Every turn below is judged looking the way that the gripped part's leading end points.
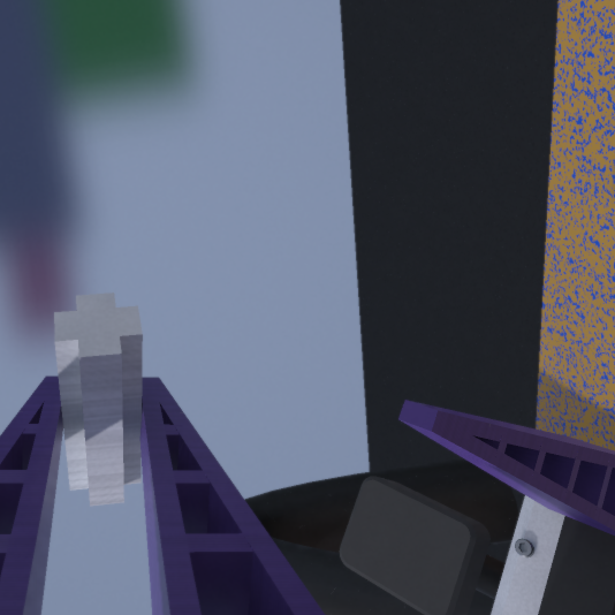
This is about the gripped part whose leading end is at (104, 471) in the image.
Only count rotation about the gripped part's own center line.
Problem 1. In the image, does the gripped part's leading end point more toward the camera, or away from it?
Away

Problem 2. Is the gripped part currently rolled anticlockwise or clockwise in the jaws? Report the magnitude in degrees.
5.1° anticlockwise
